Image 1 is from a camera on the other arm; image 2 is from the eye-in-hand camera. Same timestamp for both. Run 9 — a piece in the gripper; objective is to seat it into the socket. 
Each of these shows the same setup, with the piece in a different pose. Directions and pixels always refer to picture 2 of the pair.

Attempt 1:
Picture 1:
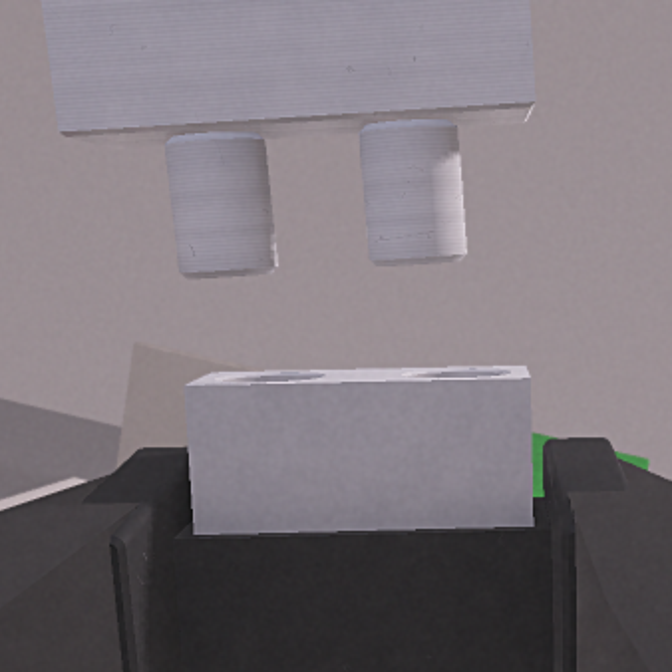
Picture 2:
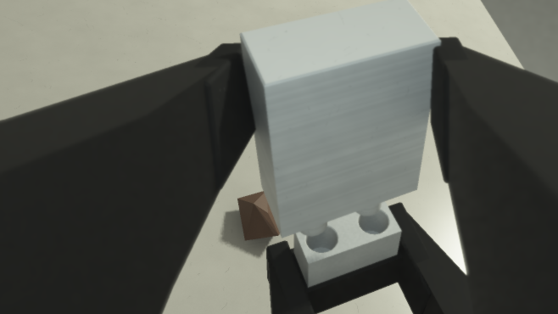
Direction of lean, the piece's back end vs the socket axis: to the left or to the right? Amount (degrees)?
2 deg left
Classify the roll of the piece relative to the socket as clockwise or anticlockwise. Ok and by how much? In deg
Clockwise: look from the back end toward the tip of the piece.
0 deg
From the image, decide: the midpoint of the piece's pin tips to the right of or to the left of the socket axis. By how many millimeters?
2.7 mm left
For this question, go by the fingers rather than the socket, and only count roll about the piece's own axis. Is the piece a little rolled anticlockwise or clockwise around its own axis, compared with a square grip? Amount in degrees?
24 deg anticlockwise
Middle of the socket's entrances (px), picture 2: [348, 229]

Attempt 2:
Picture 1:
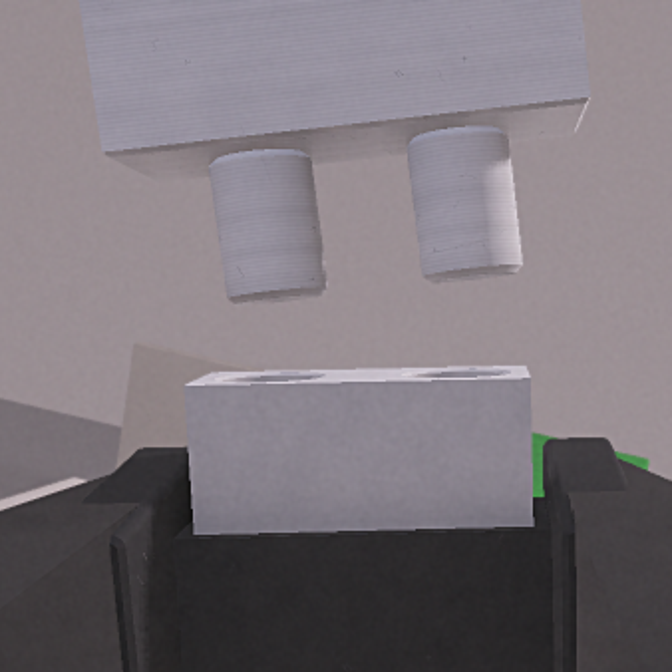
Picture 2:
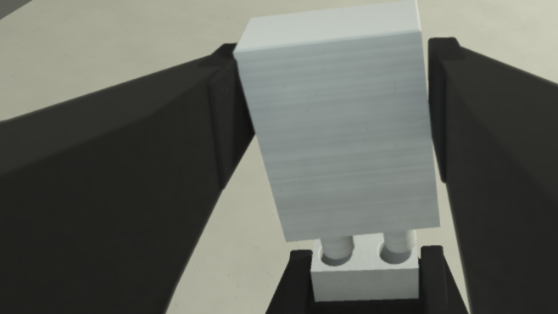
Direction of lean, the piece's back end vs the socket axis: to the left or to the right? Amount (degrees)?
5 deg left
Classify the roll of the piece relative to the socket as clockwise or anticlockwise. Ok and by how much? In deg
0 deg
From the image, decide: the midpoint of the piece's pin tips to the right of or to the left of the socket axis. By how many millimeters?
1.4 mm right
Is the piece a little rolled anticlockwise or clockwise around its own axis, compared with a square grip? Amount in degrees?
0 deg
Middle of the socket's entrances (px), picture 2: [365, 251]
